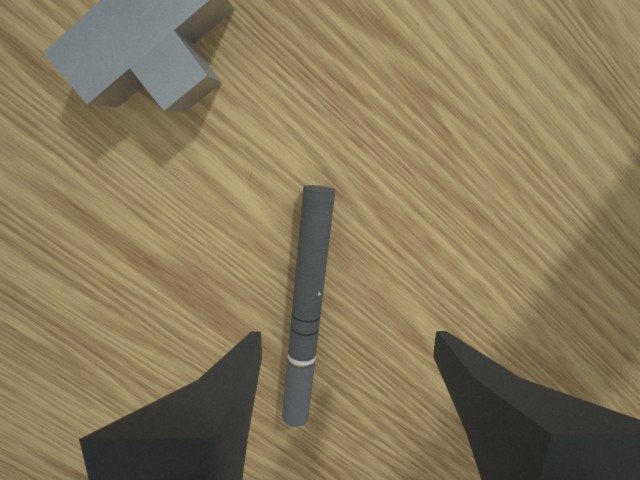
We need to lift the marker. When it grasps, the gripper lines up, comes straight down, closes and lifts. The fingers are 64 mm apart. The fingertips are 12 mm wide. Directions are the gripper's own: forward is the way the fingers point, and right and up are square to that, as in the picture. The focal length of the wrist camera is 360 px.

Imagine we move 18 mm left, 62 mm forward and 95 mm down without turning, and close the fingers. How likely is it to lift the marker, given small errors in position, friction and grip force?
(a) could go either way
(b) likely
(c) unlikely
a
